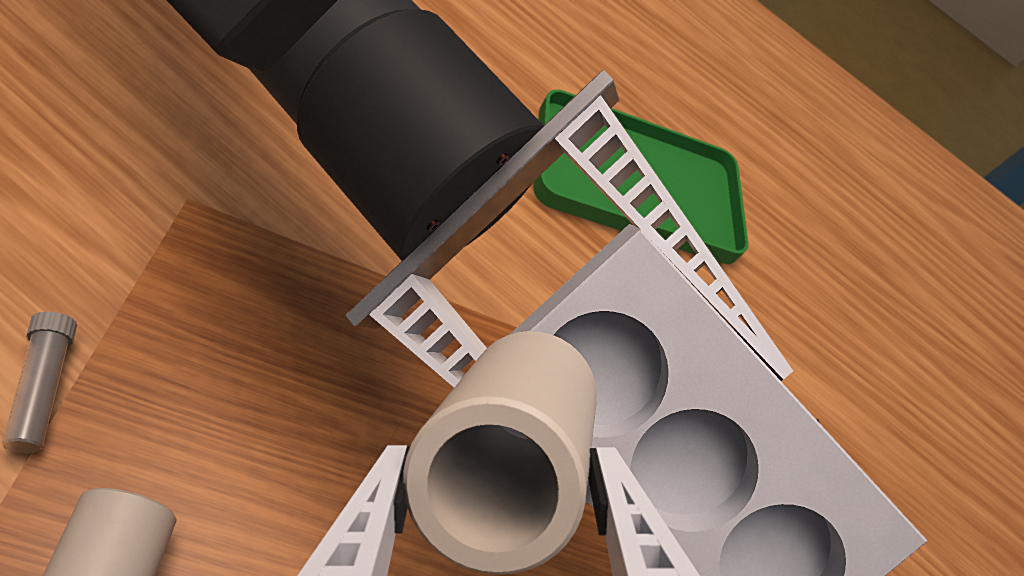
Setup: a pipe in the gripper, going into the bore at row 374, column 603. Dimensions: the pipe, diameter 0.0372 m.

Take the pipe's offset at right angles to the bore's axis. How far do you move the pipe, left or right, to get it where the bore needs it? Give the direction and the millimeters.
23.2 mm right
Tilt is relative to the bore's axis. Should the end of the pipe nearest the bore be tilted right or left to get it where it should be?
left
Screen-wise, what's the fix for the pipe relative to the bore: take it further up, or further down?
Take it further down on the screen.
